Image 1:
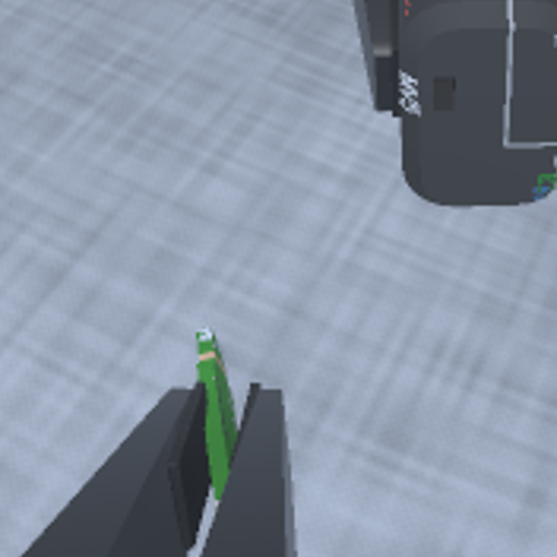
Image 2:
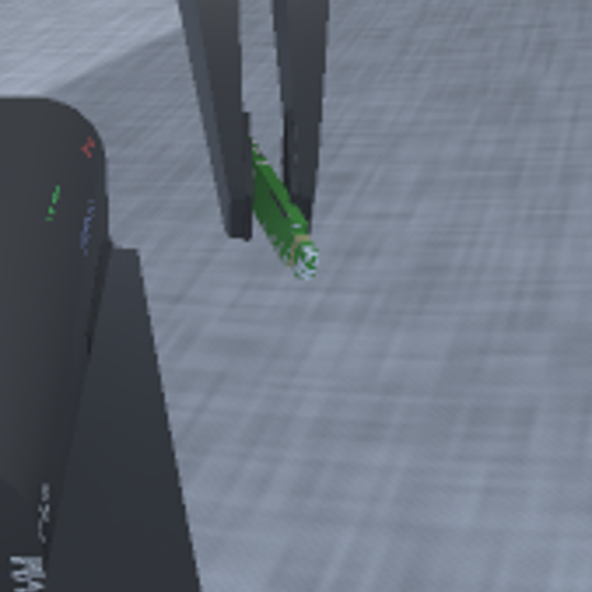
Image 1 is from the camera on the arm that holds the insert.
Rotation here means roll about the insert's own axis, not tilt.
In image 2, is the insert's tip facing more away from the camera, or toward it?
Toward
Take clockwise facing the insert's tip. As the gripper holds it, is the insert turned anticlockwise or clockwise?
Clockwise
